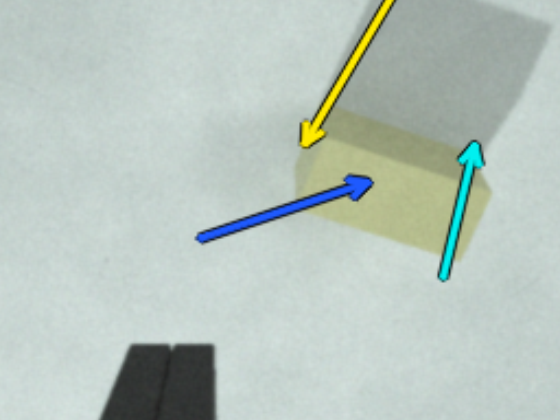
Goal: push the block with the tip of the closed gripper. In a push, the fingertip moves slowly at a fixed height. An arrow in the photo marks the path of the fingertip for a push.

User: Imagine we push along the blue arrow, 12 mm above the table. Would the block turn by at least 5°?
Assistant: Yes
